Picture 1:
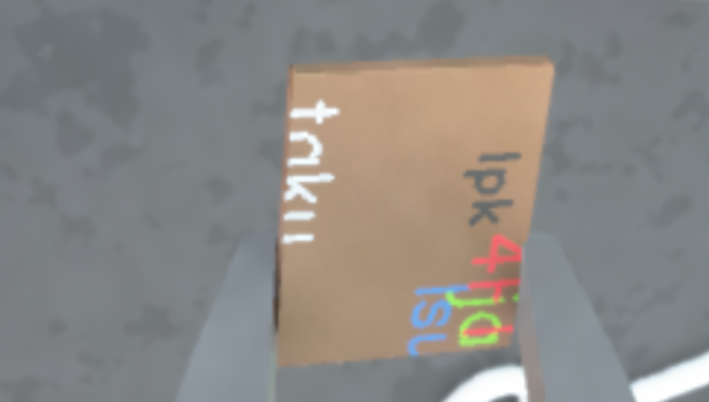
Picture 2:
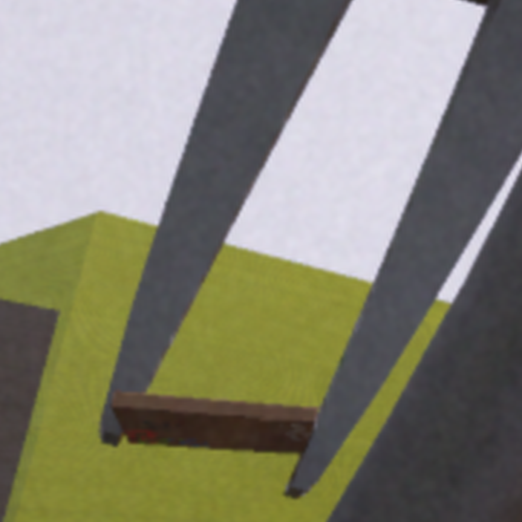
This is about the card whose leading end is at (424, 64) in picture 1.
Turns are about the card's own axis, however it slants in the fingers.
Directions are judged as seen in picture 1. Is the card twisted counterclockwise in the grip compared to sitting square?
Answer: yes
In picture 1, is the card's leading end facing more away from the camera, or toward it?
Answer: toward
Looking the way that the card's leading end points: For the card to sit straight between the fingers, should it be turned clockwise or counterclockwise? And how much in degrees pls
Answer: 13° counterclockwise
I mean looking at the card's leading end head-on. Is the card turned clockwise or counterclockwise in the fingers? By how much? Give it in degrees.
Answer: 13° counterclockwise
